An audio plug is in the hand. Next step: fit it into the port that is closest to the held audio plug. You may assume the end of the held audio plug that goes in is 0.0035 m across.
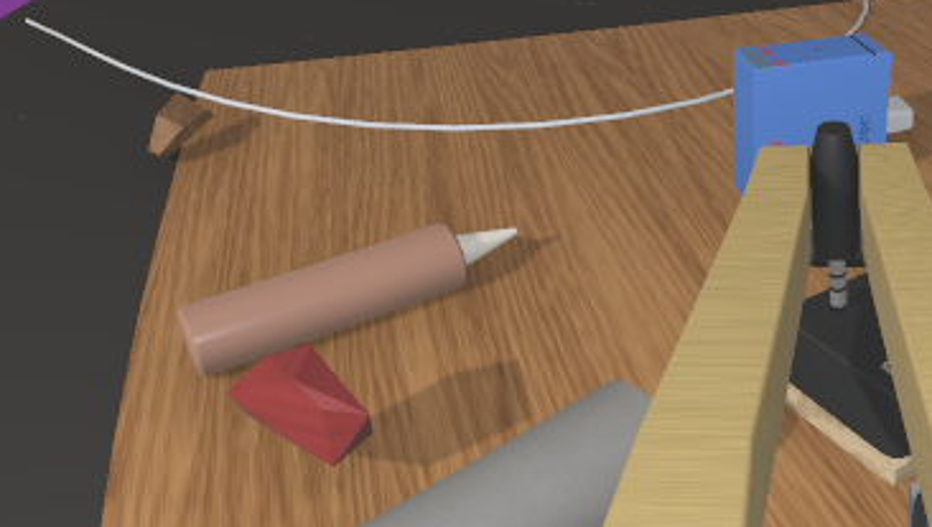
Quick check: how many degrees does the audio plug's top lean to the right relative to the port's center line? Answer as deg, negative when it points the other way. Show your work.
Leading end at (838, 304)
30 mm back along its center line: (834, 180)
If it were straight, that would be at (844, 180)
The difference has a component of 9.8 px to the left
At about 5.09 px/mm, that's 9.8 / 5.09 = 1.9 mm
Its top leans asin(1.9 / 30) = 4° that way, so its leading end points to the right
Final answer: -4
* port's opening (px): (838, 307)
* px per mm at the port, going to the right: 4.7
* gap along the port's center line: 2.1 mm
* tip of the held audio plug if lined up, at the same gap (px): (838, 299)
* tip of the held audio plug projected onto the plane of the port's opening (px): (838, 312)
